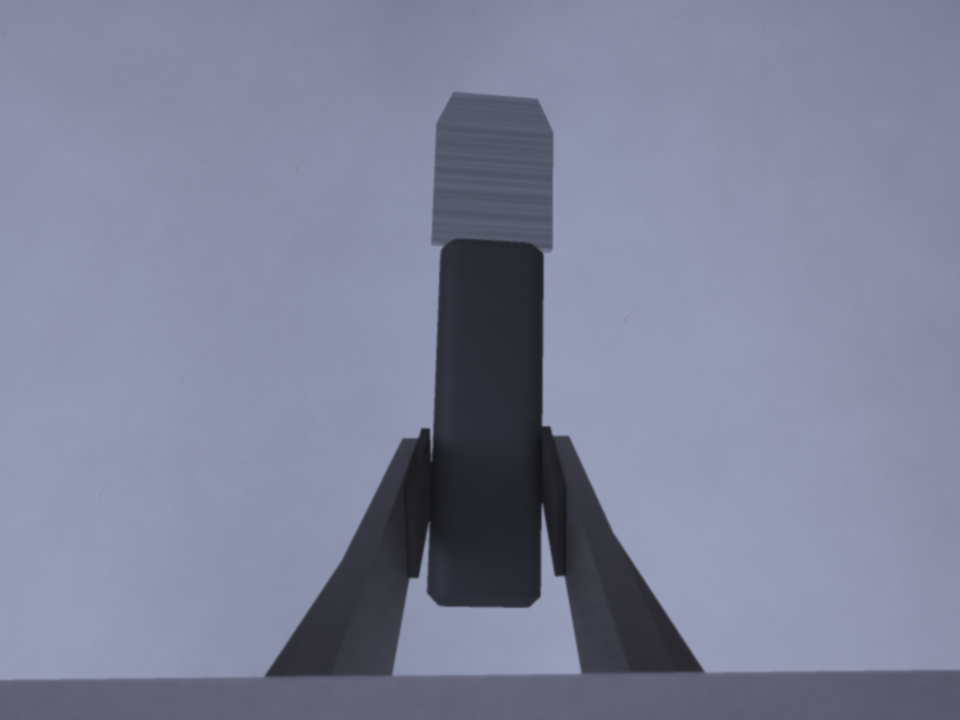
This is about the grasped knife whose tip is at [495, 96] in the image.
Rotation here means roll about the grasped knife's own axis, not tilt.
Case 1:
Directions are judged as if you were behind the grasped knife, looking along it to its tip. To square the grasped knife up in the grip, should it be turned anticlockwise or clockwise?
Anticlockwise
